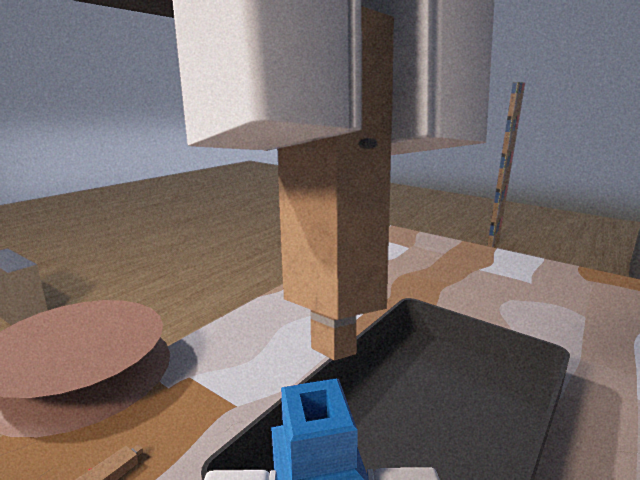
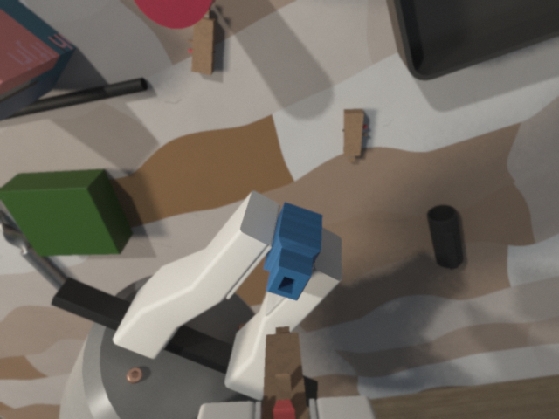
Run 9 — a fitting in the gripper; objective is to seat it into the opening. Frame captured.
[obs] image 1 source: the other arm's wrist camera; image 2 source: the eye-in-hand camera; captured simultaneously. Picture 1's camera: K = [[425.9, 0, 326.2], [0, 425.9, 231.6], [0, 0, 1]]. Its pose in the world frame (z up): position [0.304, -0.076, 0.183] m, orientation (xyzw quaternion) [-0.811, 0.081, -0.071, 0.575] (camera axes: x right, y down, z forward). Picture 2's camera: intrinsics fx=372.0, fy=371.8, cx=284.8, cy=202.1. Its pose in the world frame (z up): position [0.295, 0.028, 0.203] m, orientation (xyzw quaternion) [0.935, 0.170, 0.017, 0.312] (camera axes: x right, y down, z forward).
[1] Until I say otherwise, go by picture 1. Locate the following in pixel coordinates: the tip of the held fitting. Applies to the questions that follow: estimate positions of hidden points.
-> (333, 351)
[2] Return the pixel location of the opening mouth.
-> (316, 404)
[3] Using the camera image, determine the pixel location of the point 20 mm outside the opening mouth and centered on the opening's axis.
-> (313, 254)
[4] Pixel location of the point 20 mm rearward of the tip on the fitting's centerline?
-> (331, 163)
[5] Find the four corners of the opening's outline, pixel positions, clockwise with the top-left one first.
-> (299, 393), (326, 389), (335, 416), (305, 421)
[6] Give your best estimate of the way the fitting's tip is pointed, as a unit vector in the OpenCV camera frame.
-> [0.01, 1.00, 0.08]
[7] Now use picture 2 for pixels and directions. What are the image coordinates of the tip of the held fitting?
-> (283, 334)
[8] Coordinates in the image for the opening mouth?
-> (288, 285)
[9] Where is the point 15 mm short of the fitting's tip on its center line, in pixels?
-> (285, 395)
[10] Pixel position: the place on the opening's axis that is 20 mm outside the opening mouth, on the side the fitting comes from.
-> (277, 368)
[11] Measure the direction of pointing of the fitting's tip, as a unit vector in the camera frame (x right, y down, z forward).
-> [-0.03, -0.39, 0.92]
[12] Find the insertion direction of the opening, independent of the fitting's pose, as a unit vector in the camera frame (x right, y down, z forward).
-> [0.10, -0.58, 0.81]
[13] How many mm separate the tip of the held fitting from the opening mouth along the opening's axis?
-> 10.1 mm
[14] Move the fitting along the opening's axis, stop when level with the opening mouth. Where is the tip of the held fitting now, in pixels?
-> (287, 296)
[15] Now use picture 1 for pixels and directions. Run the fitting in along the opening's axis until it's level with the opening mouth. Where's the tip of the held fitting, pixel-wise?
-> (333, 425)
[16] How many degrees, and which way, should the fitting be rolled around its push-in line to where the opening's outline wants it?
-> 23° clockwise.
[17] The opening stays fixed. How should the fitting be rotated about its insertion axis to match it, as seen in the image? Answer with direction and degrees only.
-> clockwise 23 degrees
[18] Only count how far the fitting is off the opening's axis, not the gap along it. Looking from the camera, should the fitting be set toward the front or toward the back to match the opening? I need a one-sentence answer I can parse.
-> It should be set toward the back.
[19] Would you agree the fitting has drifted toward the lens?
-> Yes
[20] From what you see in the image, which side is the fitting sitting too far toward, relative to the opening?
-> The right
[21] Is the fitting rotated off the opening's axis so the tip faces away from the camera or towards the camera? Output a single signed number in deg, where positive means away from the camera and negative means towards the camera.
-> -15
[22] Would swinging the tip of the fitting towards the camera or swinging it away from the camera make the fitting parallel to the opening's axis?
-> Away
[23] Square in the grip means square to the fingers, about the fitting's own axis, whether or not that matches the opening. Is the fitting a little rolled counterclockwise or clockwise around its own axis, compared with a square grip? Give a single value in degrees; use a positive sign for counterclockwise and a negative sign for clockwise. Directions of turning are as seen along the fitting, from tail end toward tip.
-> 2
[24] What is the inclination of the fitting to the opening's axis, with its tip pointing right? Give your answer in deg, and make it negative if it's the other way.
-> 0
